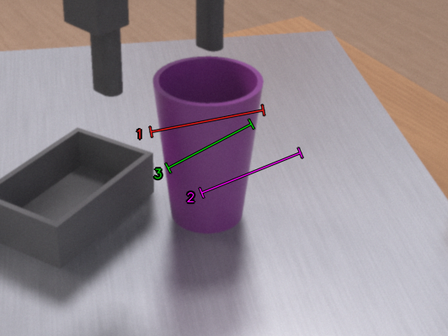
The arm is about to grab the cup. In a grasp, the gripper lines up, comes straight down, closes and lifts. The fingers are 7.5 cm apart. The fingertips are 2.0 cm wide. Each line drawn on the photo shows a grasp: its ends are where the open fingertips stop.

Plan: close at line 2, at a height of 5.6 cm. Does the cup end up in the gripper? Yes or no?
No
